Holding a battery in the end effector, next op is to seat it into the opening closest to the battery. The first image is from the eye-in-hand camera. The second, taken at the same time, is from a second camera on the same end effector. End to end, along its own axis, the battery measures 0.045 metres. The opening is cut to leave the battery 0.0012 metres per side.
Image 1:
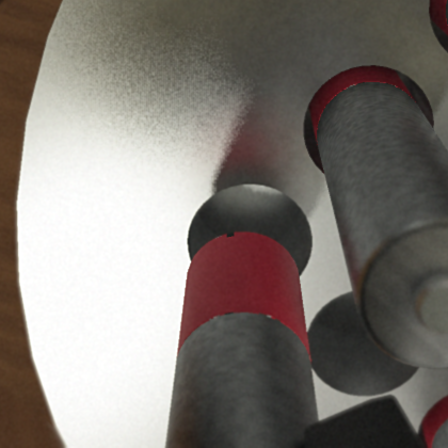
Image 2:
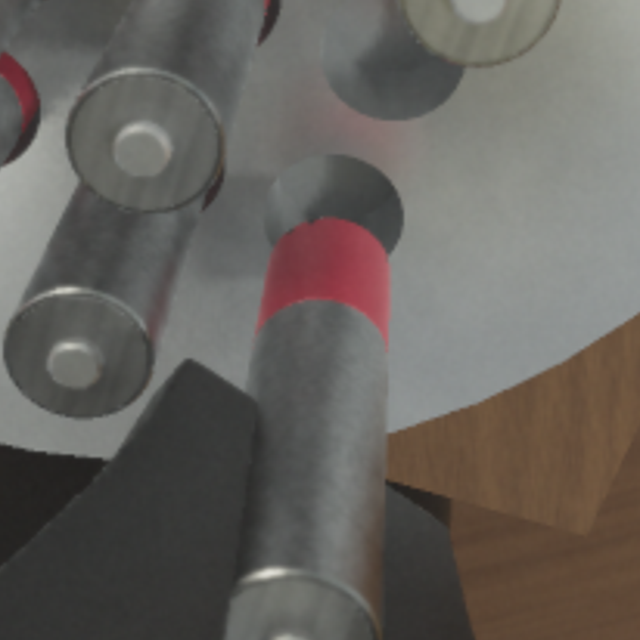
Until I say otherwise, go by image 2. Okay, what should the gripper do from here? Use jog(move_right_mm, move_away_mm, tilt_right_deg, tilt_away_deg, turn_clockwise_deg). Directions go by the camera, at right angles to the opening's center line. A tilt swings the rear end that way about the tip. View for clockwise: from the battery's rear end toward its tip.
jog(-0.1, -0.8, 0, 0, 0)
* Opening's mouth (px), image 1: [249, 243]
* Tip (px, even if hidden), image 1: [242, 281]
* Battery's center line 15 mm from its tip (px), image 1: [243, 382]
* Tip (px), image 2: [329, 270]
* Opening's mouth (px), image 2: [333, 218]
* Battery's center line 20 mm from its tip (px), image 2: [315, 405]
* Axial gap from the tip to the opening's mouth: 8.4 mm
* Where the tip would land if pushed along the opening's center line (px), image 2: [333, 225]
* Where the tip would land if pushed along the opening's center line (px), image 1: [242, 240]
